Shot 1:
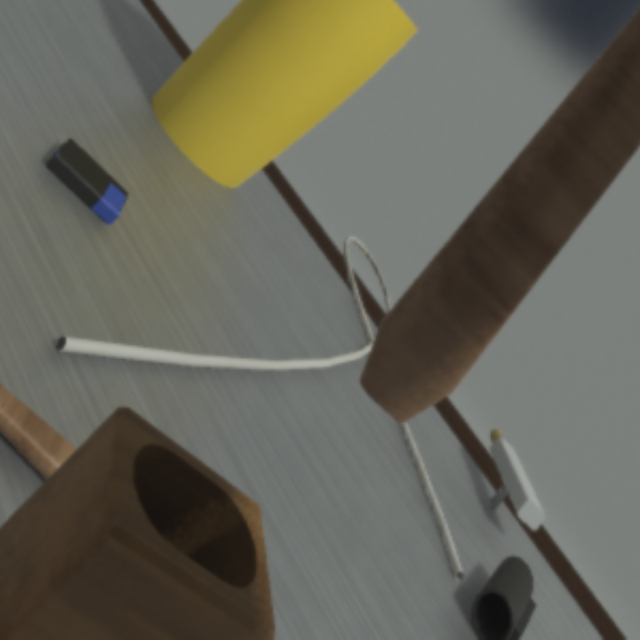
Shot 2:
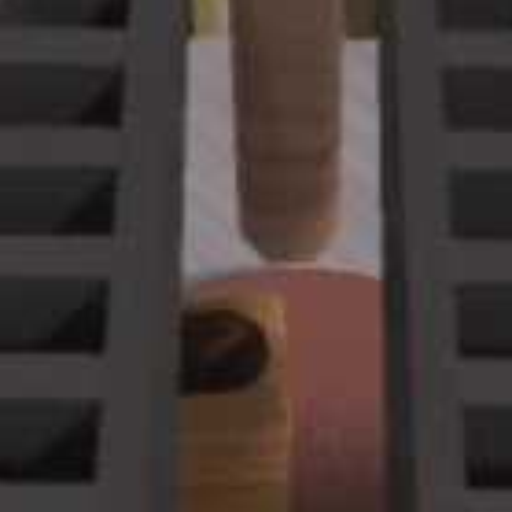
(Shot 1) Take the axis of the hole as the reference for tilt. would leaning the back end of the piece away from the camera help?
no
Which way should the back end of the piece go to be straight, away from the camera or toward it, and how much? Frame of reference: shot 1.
Toward the camera, 4 degrees.
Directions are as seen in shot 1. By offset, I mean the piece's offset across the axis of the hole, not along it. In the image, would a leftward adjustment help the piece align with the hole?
Yes
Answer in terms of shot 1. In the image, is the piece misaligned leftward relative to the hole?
No
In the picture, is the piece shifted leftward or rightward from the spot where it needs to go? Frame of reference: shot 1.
It's shifted rightward.
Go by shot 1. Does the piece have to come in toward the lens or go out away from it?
in
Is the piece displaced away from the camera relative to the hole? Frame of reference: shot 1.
Yes
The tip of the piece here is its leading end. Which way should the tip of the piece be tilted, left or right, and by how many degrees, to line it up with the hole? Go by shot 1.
Left, 3 degrees
